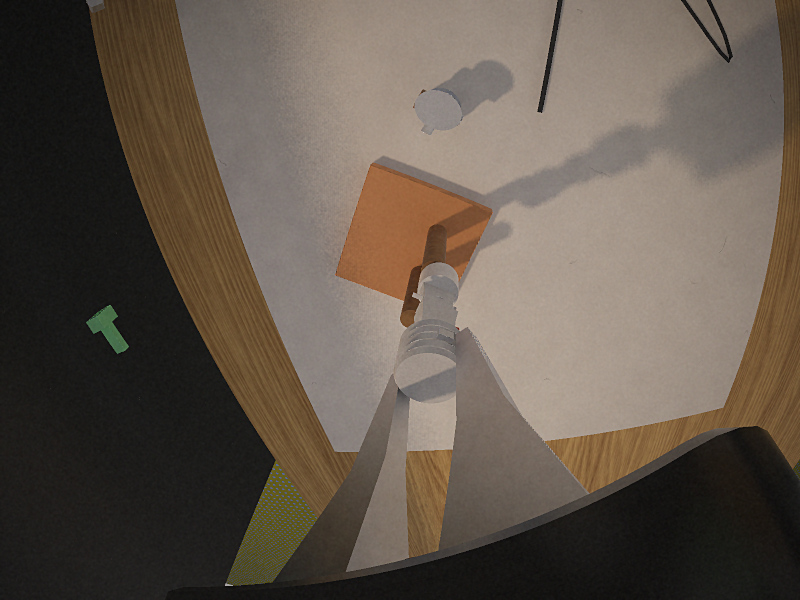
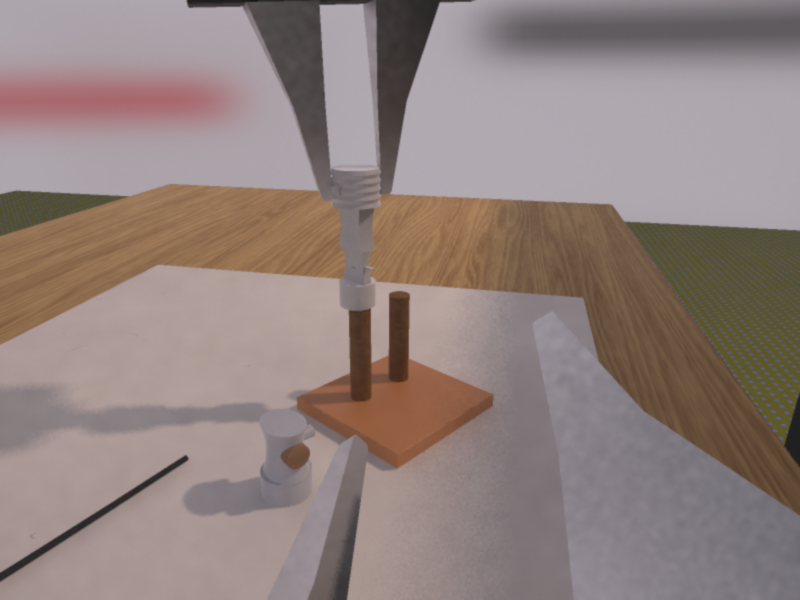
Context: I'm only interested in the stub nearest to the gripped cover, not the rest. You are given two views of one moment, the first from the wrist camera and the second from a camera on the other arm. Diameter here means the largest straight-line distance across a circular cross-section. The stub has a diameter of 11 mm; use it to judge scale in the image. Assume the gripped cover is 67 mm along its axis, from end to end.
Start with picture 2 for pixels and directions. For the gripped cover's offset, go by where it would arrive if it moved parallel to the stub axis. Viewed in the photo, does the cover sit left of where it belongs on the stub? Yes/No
Yes
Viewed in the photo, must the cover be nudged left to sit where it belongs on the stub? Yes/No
No
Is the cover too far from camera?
Yes
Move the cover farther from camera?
No
